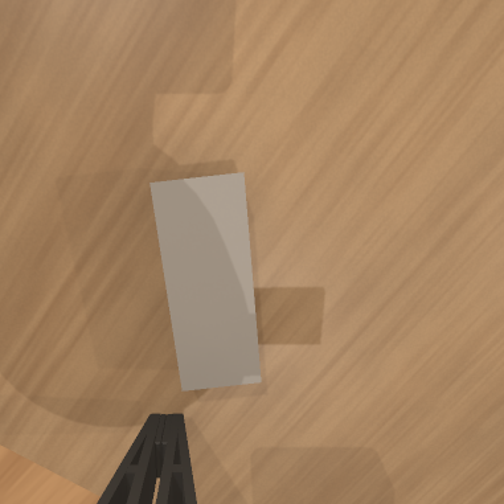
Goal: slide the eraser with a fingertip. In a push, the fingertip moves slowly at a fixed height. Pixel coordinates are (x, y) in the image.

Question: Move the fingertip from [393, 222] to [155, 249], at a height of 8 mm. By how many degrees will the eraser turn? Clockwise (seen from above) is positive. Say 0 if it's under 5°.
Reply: -49
